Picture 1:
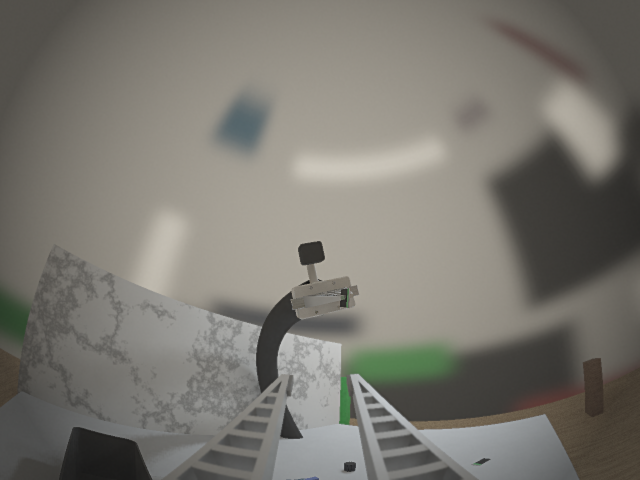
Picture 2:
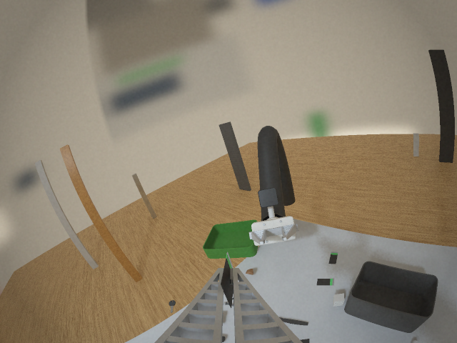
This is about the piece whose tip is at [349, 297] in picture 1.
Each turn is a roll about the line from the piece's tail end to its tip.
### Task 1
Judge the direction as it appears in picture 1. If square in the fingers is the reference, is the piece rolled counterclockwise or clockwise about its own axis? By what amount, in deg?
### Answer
17 degrees clockwise

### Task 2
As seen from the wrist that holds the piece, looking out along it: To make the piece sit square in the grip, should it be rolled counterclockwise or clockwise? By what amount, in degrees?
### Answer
17 degrees clockwise

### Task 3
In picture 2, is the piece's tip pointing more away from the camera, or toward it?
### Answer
away

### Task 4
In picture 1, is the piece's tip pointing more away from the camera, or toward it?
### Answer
toward
